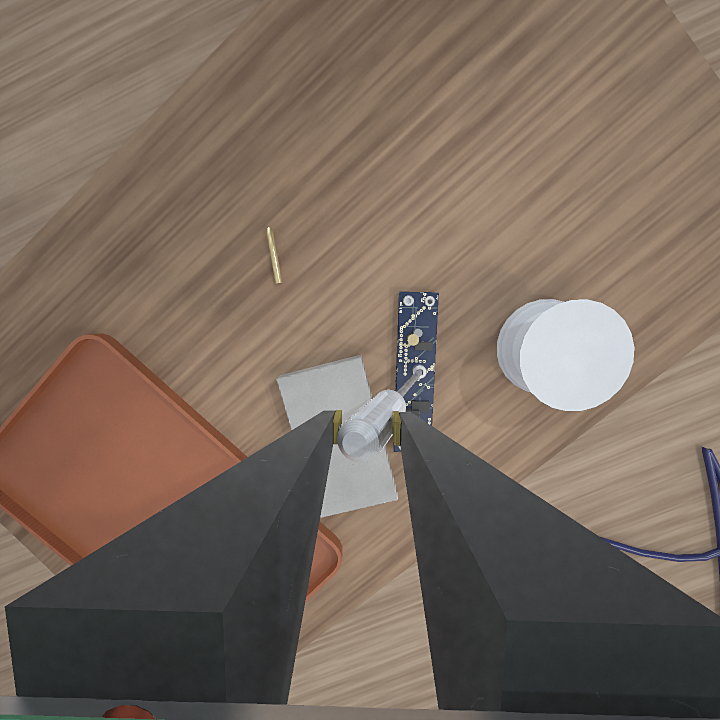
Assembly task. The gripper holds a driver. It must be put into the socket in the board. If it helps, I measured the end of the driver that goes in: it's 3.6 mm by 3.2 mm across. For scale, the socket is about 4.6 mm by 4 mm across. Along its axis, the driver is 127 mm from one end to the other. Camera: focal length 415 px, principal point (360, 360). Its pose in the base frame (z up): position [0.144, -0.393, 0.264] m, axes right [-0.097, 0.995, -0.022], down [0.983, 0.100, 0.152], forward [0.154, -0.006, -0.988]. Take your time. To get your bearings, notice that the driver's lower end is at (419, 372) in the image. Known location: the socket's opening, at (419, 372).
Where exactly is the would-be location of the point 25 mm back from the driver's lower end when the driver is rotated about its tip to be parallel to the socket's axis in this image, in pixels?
(424, 380)
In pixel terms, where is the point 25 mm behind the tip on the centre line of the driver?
(411, 380)
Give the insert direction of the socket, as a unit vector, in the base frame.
[0.00, 0.00, -1.00]
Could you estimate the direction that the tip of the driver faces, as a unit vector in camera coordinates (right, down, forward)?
[0.30, -0.15, 0.94]
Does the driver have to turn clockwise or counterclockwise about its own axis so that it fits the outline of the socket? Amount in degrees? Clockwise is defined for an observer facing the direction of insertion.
Unclear from this view: probably between 17° clockwise and 23° counterclockwise. A closer look or another angle would help.
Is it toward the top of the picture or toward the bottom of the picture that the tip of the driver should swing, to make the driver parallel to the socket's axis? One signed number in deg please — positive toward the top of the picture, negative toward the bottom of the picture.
-1
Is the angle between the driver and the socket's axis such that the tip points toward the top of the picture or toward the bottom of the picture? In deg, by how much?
1° up
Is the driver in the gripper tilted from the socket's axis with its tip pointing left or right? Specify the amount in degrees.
16° right
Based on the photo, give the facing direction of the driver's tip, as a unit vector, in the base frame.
[-0.04, 0.28, -0.96]
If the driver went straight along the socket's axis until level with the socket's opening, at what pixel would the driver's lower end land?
(419, 372)
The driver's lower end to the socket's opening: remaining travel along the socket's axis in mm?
Can't tell exactly from nearly end-on: roughly 0 to 17 mm. A look from the side would help.
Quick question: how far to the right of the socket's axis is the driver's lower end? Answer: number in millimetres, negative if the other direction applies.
-0.6
